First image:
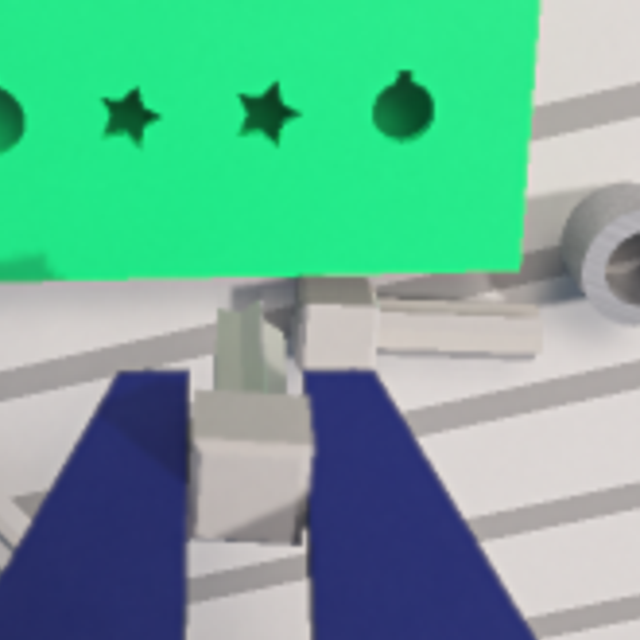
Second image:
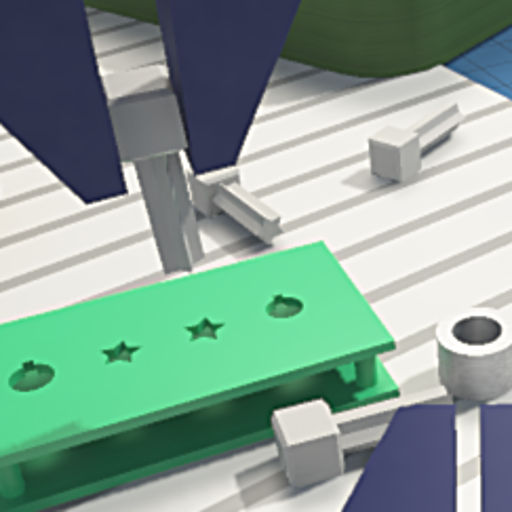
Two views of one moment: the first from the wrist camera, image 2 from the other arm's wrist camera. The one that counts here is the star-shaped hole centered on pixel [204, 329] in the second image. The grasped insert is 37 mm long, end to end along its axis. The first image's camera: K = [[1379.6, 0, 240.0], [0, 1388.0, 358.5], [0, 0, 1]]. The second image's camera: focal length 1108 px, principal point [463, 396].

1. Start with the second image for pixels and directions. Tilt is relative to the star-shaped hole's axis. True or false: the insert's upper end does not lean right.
true

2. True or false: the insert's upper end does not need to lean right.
false

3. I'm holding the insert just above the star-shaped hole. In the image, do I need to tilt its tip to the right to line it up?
No

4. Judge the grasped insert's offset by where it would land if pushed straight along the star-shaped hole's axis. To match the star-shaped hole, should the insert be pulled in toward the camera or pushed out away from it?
Pushed out

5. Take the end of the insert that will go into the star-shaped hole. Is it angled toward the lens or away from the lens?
Away from the lens
